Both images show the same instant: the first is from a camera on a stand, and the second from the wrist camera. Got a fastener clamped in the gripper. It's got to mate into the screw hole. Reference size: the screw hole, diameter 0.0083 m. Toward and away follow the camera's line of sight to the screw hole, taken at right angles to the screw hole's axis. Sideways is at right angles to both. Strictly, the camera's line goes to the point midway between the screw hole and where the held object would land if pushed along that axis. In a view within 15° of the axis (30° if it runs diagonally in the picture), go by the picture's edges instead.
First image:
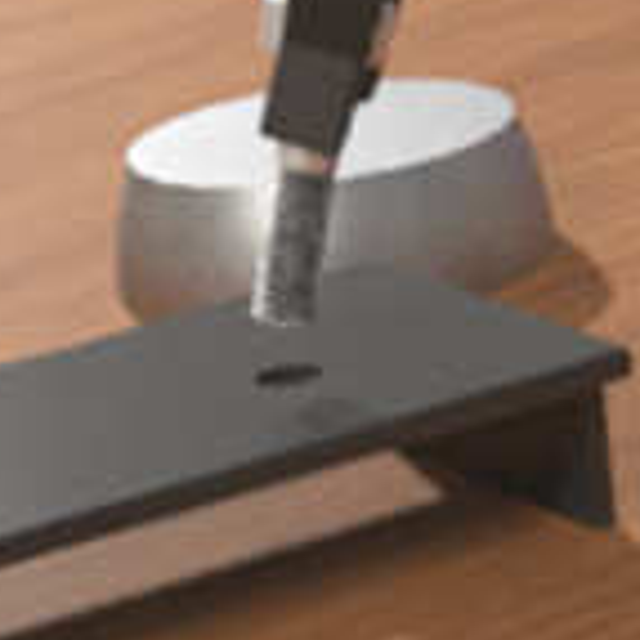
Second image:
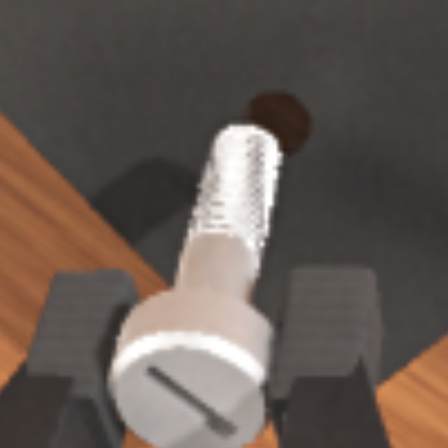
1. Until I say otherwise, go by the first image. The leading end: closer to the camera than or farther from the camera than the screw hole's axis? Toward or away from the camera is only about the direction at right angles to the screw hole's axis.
closer

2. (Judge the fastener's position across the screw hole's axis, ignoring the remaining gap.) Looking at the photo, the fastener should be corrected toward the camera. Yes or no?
No

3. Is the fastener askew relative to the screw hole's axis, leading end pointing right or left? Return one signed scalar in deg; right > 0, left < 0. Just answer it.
-15

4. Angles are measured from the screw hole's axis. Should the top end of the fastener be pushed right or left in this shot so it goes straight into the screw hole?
Left.

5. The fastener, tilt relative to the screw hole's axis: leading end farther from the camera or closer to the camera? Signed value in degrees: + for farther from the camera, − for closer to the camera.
1

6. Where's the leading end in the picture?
(284, 319)

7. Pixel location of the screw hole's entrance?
(287, 375)

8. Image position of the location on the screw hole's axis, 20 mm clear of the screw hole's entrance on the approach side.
(267, 216)

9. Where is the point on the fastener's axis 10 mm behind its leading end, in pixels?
(296, 239)

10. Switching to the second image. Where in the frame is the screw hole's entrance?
(276, 124)

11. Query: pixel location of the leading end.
(245, 153)

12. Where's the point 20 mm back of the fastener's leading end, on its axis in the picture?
(219, 264)

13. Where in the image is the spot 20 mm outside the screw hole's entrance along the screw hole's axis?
(241, 183)

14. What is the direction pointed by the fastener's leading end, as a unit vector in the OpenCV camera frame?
[-0.04, -0.67, 0.74]

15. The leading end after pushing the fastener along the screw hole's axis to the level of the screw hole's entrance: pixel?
(258, 132)

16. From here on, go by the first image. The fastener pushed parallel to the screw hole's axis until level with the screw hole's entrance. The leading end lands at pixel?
(291, 380)

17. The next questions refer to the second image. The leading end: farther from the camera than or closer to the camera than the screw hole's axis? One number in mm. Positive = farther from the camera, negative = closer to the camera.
1.9

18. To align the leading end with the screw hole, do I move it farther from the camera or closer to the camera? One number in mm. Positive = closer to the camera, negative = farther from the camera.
1.9

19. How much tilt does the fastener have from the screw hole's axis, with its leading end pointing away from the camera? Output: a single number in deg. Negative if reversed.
-11

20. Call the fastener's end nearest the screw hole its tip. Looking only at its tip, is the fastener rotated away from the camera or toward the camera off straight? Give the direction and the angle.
Toward the camera, 11°
